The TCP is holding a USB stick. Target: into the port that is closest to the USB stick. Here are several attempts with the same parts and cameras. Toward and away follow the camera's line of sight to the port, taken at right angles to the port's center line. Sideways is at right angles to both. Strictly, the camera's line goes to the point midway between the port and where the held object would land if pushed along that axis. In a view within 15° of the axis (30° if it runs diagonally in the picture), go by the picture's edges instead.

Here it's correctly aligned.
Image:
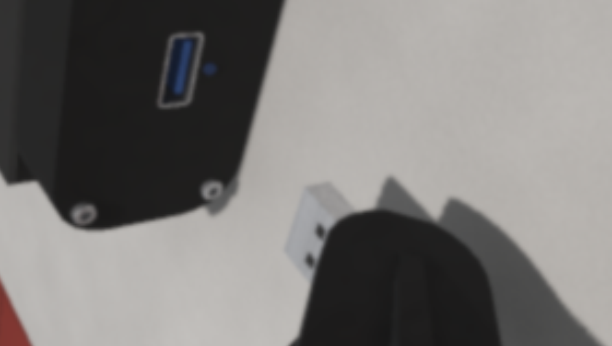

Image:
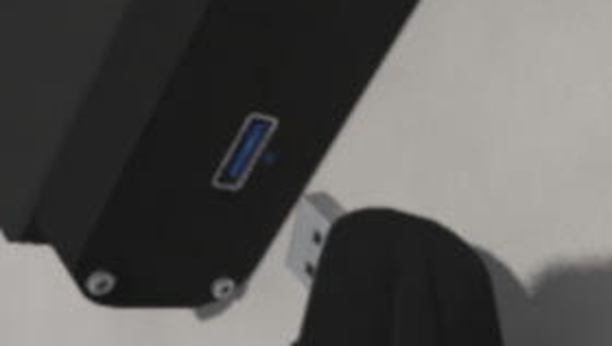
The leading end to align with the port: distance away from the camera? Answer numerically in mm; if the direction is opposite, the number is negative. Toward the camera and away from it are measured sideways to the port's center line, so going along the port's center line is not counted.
1.8
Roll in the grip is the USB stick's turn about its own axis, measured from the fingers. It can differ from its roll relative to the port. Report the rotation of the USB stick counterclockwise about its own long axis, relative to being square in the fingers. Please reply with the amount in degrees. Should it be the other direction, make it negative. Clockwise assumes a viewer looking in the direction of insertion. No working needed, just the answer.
0.1
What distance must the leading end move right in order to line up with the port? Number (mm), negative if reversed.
0.9
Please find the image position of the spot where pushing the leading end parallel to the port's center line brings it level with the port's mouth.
(235, 150)
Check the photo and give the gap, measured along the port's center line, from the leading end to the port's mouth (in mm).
19.3 mm

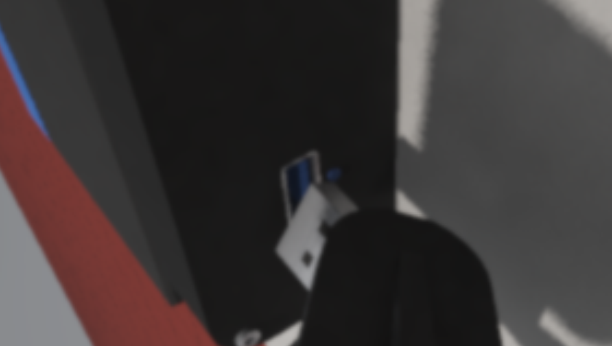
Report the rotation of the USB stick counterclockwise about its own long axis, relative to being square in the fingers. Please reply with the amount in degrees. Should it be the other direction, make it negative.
-12.3
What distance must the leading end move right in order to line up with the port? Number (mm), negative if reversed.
2.3
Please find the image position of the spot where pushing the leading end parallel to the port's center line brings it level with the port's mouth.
(289, 200)
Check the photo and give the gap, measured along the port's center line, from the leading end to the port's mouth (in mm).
3.6 mm

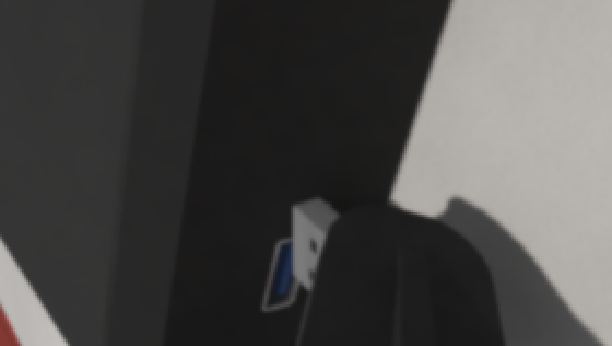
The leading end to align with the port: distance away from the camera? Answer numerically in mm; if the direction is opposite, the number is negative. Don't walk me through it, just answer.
4.5
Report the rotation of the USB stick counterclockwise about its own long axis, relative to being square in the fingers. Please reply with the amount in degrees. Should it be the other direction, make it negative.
10.0
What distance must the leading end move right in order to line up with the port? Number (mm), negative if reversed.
-5.7
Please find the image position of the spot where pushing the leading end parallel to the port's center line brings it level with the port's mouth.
(302, 232)
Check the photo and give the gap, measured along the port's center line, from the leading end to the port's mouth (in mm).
0.9 mm

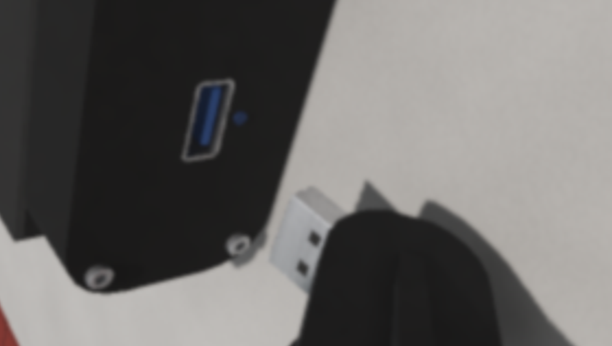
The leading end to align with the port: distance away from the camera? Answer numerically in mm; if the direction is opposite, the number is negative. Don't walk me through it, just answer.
-4.2
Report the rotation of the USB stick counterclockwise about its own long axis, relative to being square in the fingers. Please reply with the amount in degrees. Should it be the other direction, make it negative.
-2.4
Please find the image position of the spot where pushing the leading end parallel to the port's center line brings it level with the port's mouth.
(218, 138)
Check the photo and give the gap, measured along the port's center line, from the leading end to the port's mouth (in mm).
19.3 mm

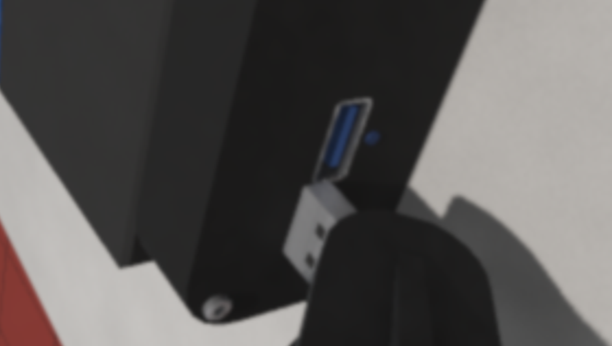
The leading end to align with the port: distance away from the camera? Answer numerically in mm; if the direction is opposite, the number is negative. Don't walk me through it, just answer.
-7.0
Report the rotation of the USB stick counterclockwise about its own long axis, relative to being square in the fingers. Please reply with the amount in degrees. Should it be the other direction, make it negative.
0.0
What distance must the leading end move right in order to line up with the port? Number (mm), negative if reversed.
10.3
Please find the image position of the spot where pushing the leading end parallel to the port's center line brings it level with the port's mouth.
(304, 215)
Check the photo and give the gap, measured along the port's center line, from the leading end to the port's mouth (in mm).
0.2 mm

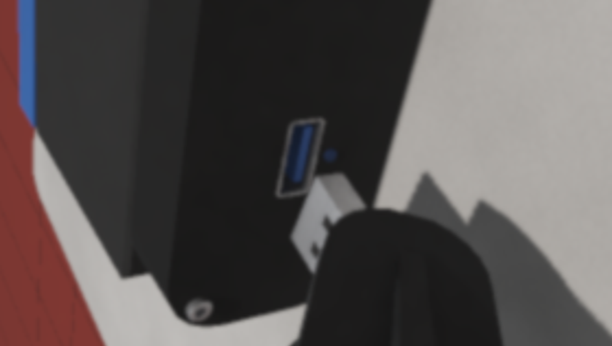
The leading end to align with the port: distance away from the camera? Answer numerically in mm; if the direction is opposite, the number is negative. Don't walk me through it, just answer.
2.9
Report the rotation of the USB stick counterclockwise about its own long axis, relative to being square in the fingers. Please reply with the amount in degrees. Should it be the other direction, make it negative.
0.2
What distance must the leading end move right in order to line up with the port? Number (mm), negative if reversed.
2.7
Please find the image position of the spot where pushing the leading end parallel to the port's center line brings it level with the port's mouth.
(277, 160)
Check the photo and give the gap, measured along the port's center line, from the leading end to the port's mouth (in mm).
11.5 mm
